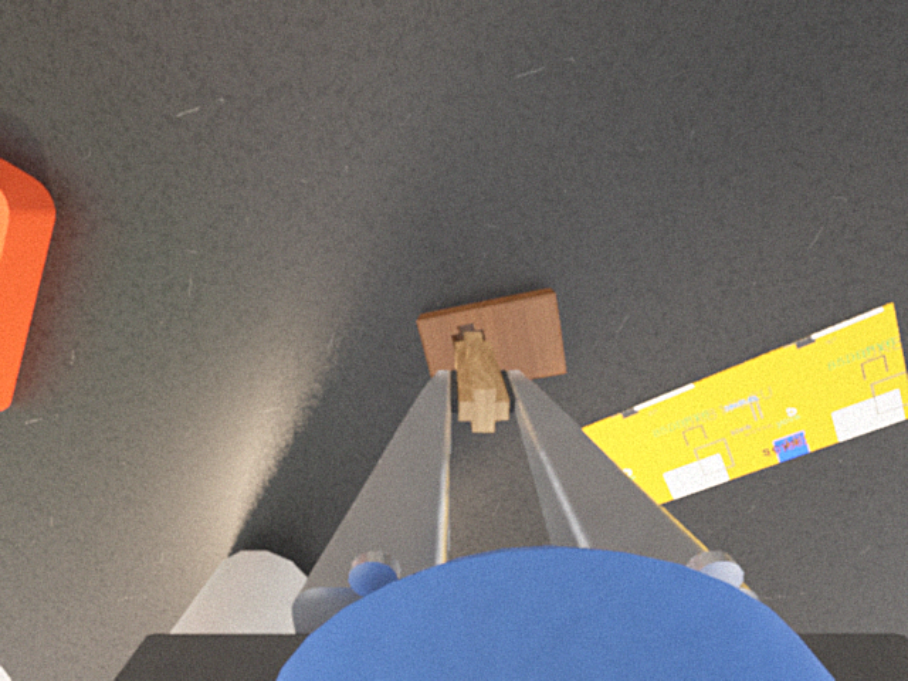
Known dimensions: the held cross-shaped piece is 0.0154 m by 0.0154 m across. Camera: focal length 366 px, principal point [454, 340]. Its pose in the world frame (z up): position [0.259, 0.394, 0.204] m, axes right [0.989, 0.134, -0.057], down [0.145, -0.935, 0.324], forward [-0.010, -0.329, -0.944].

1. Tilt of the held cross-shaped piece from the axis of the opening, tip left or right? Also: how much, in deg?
left, 5°

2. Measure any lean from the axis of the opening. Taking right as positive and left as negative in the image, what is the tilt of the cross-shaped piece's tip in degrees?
-5°

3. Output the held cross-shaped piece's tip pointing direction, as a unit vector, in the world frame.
[-0.09, 0.03, -1.00]

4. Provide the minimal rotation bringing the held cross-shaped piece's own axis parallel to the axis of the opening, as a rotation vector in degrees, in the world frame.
[-2, -5, 0]

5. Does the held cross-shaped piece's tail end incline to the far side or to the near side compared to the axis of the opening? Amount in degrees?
far side, 3°

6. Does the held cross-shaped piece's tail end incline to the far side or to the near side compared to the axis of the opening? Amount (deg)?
far side, 3°

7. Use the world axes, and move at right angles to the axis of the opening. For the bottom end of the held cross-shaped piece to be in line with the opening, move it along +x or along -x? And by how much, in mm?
-x, 1.2 mm

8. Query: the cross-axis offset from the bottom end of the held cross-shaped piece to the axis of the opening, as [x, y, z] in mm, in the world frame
[-1.2, -9.0, 0.0]

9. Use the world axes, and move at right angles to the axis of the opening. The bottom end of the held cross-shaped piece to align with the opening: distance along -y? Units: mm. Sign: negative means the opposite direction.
9.0

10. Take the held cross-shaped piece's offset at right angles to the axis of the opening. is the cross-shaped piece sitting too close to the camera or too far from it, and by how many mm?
too close to the camera, 8.9 mm

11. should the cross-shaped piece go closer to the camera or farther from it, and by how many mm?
farther from the camera, 8.9 mm

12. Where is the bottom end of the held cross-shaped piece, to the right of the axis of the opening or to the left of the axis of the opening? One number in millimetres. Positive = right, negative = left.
2.2

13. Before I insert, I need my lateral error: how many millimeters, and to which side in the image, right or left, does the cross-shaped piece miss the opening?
2.2 mm, right

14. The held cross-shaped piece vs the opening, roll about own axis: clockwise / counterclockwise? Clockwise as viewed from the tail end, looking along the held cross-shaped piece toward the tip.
clockwise

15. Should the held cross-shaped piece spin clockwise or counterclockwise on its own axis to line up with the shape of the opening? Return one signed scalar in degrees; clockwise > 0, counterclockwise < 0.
-13
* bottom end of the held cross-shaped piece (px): [472, 348]
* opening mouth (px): [468, 339]
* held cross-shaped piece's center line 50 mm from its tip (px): [484, 411]
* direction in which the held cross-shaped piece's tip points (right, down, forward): [-0.02, -0.37, 0.93]
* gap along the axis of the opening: 37.6 mm
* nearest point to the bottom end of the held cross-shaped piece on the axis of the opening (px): [466, 366]
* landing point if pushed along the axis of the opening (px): [473, 324]
